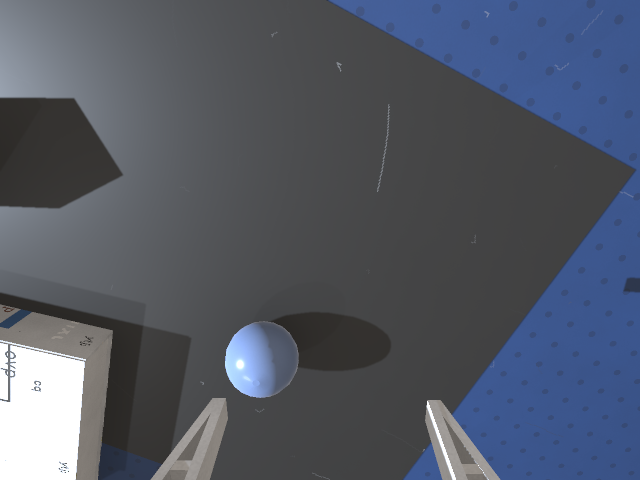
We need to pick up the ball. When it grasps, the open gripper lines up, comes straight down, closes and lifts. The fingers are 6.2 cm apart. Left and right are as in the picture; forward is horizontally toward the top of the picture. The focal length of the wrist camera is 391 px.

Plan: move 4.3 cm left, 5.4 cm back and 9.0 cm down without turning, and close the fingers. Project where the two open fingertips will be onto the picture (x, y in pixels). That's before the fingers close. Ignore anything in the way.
[198, 366] and [305, 367]

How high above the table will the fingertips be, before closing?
2.3 cm

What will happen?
It's held firmly, and lifts cleanly.

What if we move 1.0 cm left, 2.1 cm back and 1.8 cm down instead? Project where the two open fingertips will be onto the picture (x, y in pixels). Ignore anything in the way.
[215, 418] and [382, 419]

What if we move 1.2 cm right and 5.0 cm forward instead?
[255, 260] and [487, 260]
